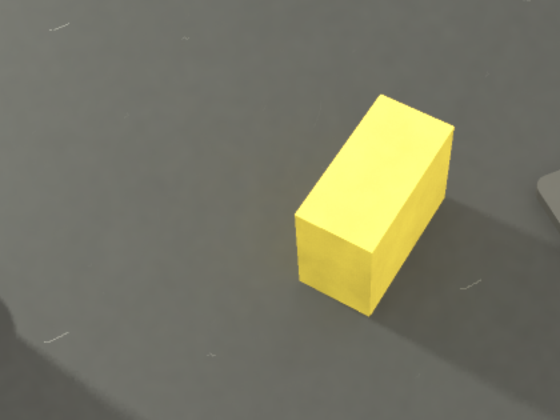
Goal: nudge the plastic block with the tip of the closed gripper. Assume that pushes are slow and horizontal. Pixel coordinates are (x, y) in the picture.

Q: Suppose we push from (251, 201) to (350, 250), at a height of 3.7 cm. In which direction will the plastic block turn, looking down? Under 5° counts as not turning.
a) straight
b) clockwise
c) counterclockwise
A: c
